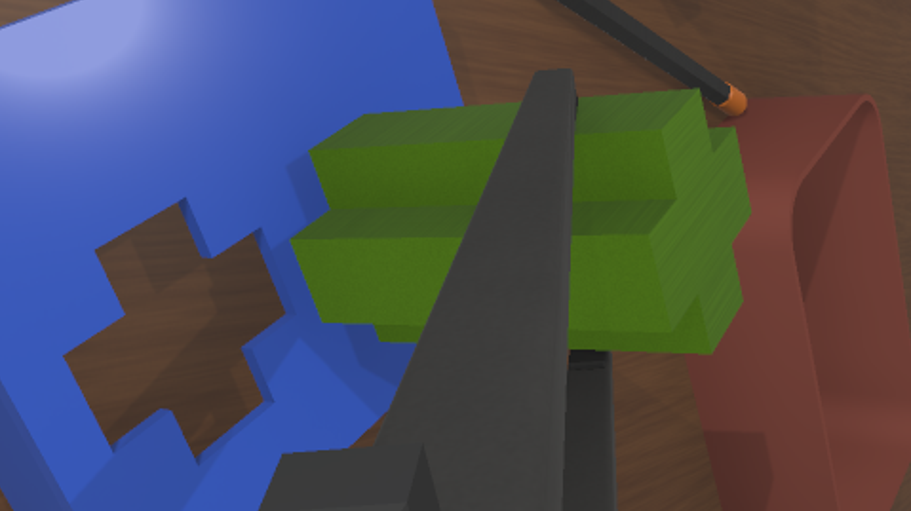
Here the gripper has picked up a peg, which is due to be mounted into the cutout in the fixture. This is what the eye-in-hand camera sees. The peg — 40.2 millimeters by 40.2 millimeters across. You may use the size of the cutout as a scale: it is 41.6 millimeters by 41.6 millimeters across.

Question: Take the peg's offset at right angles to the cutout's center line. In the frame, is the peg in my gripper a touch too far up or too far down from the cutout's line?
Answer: up
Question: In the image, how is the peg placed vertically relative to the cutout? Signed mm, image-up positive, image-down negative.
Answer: +20.4 mm
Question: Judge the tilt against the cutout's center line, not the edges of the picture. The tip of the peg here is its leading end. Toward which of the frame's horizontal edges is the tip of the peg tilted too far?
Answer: Toward the bottom edge
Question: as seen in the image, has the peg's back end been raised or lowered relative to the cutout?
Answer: it's been raised.
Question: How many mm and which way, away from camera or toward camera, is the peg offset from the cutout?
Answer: 32.3 mm away from the camera.
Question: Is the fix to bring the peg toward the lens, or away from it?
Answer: Toward the lens, 32.3 mm.
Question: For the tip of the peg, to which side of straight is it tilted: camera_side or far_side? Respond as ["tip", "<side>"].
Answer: ["tip", "camera_side"]
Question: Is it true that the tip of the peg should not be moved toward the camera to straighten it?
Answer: Yes
